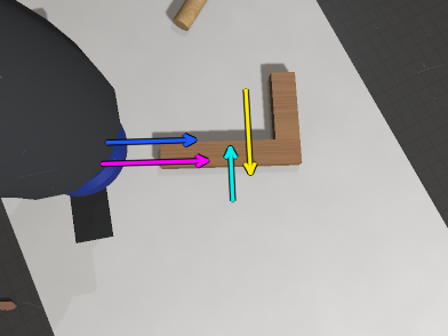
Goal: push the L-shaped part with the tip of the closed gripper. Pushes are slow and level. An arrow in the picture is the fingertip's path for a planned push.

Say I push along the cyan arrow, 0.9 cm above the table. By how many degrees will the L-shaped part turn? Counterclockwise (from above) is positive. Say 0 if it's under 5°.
-14
